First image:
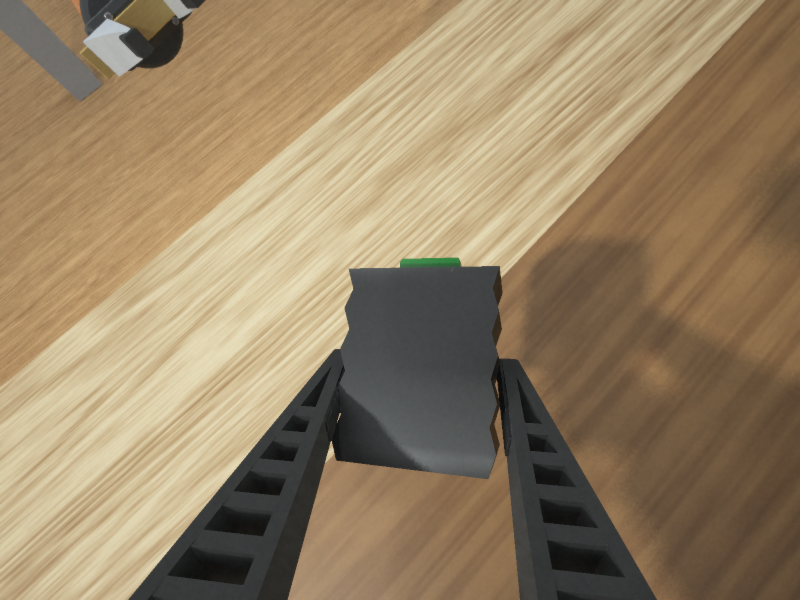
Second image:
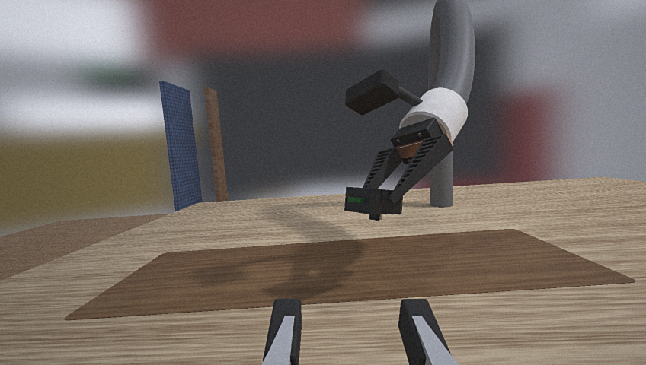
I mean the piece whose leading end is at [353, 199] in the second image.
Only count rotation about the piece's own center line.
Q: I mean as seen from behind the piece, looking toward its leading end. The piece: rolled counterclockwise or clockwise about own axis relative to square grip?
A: Counterclockwise
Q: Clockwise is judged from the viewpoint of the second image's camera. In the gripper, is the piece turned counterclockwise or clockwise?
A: Clockwise
